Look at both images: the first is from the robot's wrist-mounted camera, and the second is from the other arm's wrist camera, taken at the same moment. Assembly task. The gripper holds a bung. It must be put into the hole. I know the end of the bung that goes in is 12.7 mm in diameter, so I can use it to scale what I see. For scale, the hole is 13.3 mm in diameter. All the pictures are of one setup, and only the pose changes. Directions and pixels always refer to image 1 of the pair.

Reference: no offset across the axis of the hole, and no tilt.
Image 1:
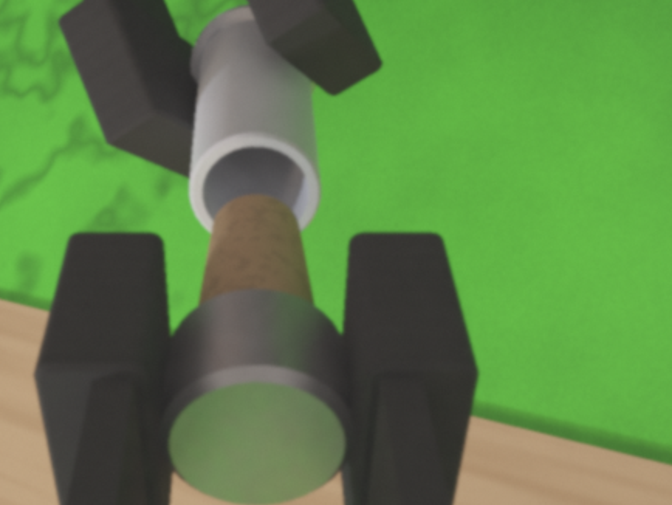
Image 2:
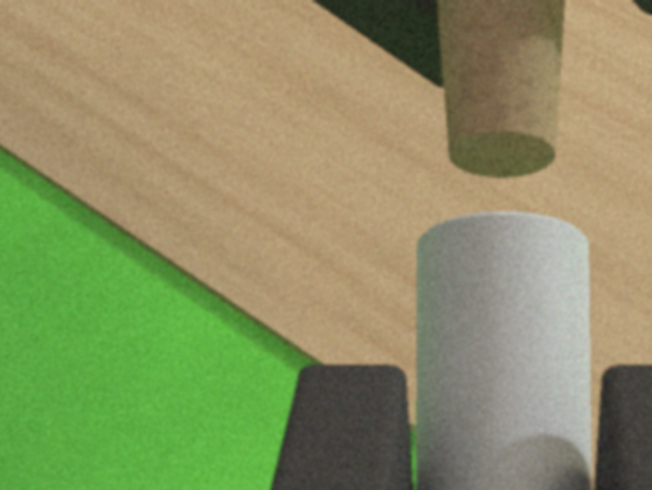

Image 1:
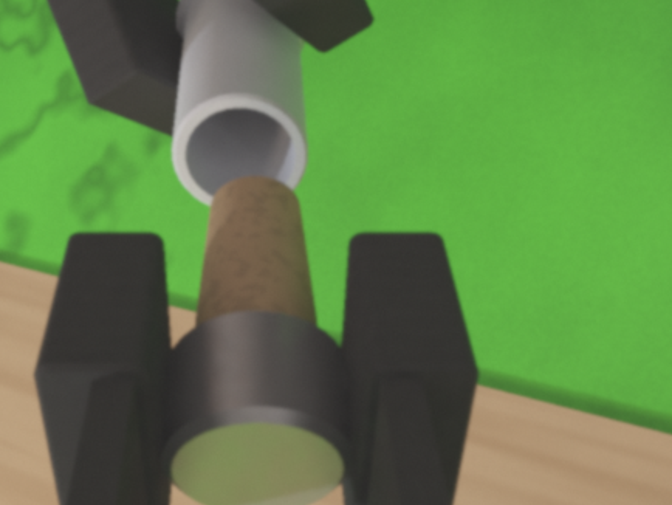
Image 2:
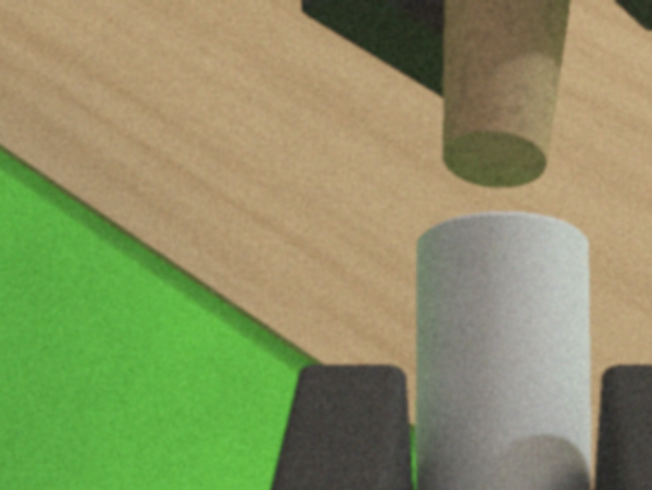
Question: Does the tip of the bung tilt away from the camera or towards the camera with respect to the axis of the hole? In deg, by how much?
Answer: towards, 8.2°
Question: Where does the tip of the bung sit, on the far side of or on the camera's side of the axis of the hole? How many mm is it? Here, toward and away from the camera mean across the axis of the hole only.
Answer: far side, 1 mm
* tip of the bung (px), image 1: (255, 210)

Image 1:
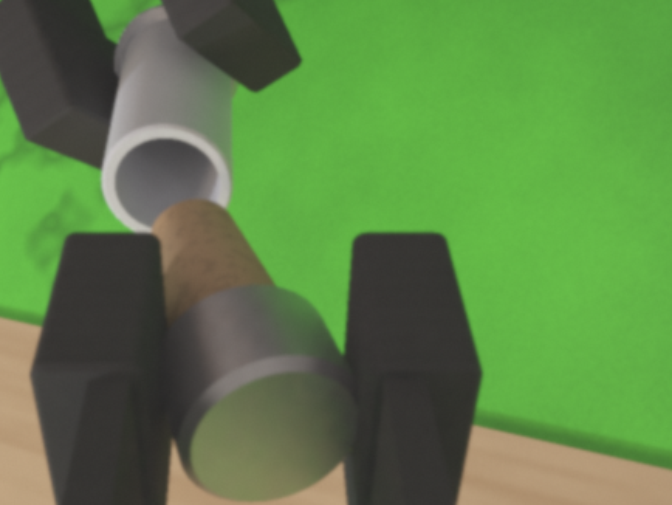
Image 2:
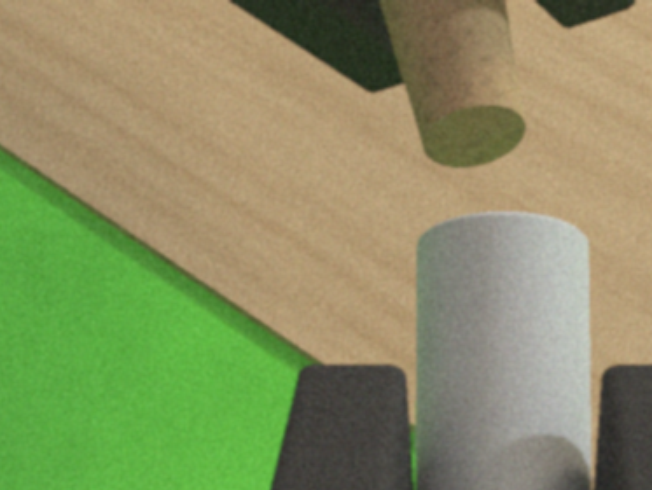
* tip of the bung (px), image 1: (193, 238)

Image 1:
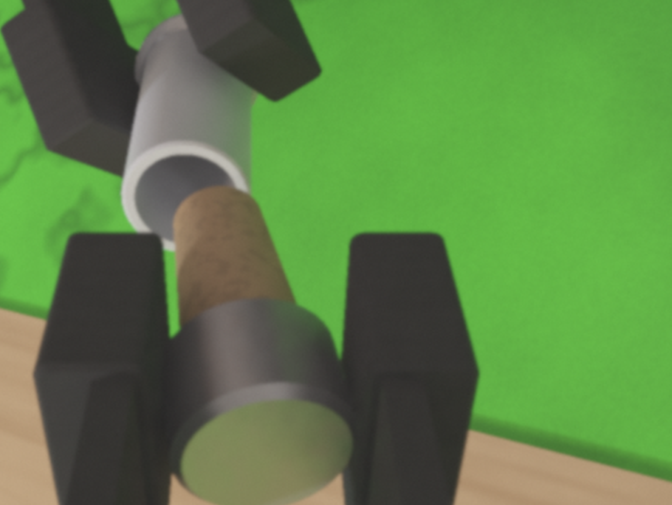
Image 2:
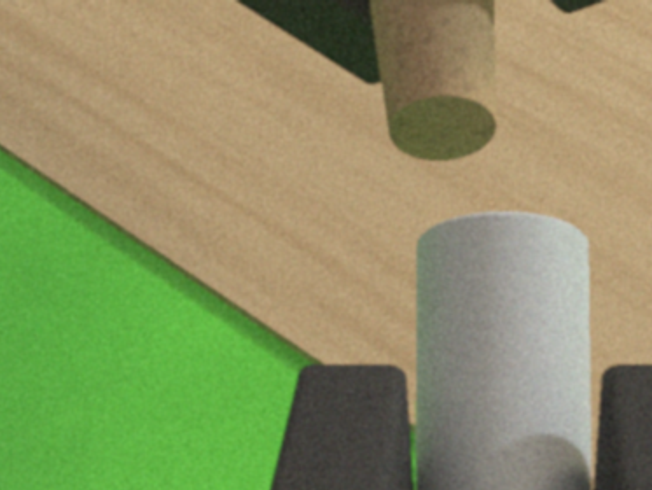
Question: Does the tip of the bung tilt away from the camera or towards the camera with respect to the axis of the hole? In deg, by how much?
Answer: towards, 4.1°
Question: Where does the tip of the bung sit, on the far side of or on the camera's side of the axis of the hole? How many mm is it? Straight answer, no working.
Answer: camera's side, 4 mm
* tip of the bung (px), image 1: (218, 223)

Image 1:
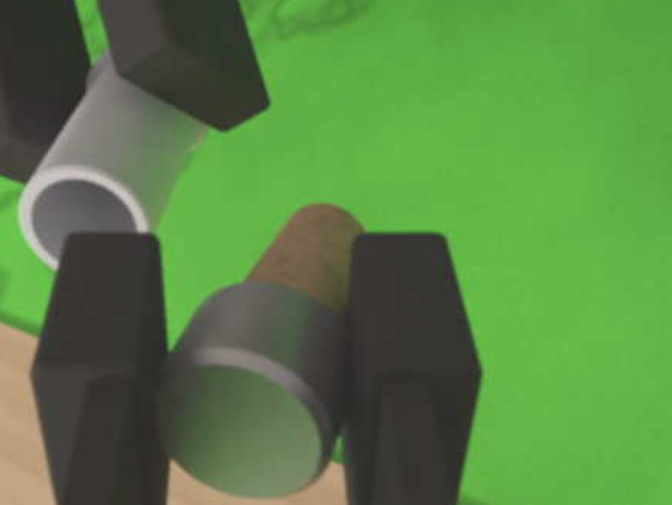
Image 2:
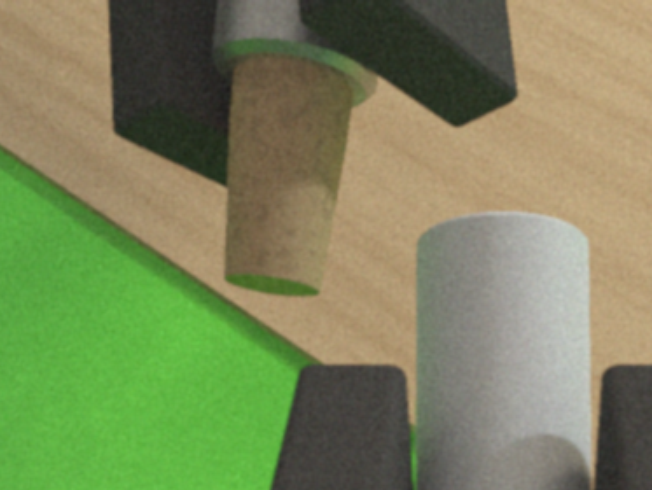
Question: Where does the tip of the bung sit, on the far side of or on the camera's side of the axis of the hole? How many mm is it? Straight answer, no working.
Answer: camera's side, 10 mm
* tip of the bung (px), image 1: (325, 242)
